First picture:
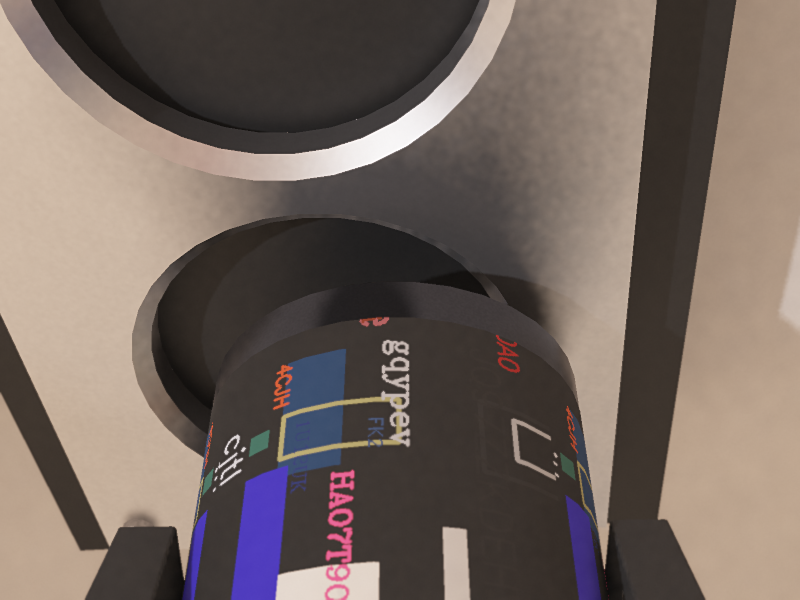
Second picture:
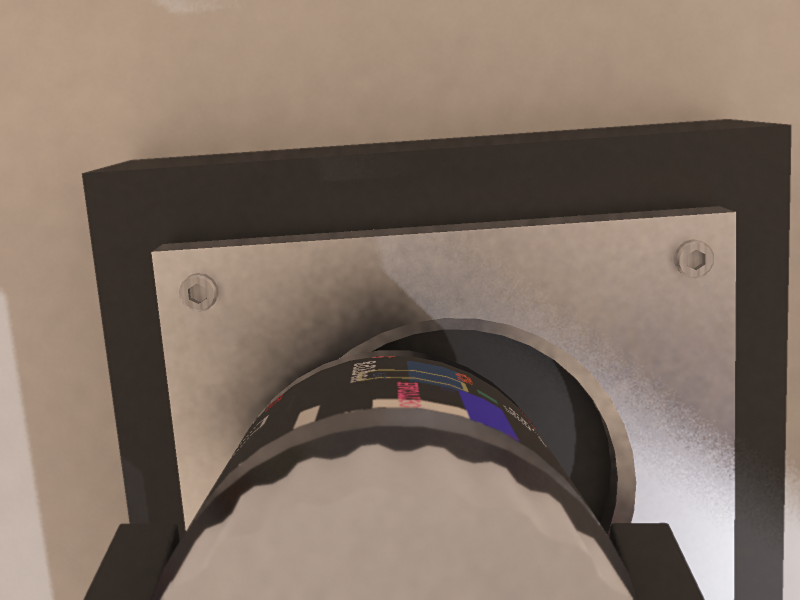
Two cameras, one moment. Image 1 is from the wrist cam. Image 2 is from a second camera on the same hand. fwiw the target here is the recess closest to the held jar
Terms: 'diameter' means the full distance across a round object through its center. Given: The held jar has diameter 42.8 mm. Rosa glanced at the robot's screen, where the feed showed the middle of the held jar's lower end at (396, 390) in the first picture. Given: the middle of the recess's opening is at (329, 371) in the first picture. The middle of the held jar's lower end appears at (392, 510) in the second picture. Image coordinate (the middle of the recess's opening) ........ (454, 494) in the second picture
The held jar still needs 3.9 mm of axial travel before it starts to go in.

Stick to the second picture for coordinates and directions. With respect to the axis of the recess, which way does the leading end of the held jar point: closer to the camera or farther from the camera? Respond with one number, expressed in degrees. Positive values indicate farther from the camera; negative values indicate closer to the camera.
+7
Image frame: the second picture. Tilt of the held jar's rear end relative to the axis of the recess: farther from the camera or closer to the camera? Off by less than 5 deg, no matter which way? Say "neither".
closer
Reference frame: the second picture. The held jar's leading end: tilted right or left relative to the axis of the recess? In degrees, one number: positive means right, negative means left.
-1
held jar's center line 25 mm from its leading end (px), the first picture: (395, 583)
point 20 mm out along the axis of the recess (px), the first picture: (319, 501)
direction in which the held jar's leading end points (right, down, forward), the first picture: [0.00, -0.74, 0.67]
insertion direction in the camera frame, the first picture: [0.00, -0.65, 0.76]
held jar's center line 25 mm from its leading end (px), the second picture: (393, 585)
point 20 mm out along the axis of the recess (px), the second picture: (465, 566)
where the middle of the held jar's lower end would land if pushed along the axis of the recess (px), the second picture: (392, 498)
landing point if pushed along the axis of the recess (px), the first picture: (396, 368)
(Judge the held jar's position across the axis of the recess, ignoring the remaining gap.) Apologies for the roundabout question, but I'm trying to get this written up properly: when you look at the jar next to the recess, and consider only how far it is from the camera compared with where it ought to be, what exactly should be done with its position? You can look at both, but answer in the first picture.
Move it farther from the camera
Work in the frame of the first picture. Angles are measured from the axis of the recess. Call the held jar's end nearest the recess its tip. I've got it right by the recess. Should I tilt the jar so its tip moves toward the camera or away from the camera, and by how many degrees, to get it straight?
Tip away from the camera, 7°
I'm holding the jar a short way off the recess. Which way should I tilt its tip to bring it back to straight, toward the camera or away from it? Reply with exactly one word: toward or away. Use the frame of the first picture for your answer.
away
